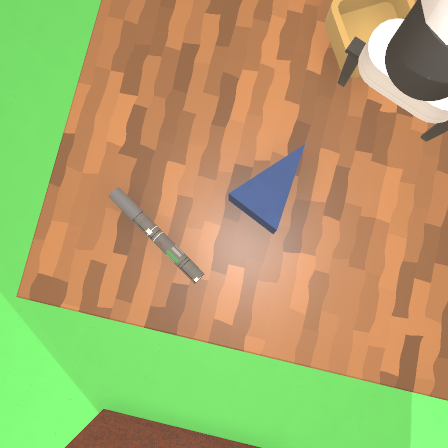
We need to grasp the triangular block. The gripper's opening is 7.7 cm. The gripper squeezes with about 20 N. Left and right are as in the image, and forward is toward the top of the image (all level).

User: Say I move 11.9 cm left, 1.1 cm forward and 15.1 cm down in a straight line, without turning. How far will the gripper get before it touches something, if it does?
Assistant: About 15.4 cm
